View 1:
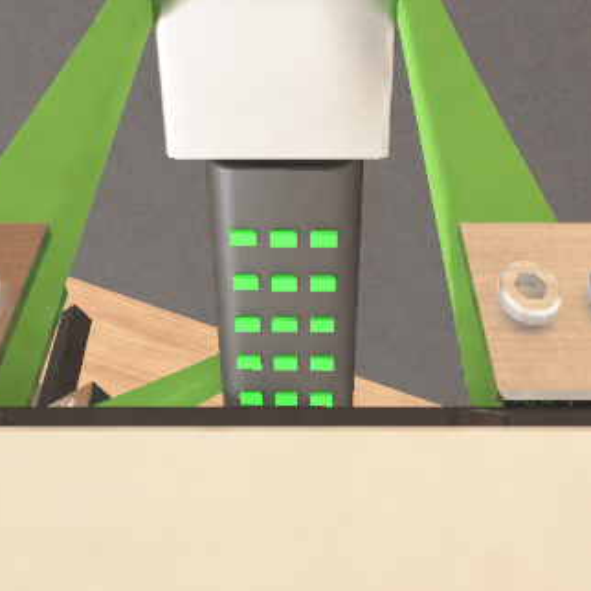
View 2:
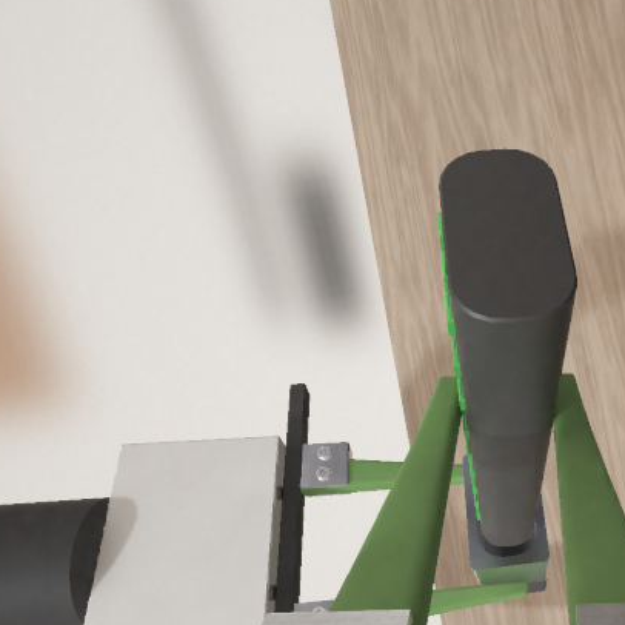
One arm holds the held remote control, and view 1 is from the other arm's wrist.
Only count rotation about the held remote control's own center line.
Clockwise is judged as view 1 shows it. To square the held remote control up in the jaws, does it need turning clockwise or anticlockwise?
anticlockwise
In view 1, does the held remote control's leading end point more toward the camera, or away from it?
toward
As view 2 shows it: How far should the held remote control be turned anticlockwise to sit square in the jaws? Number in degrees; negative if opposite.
-6
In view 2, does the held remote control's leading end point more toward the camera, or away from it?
away
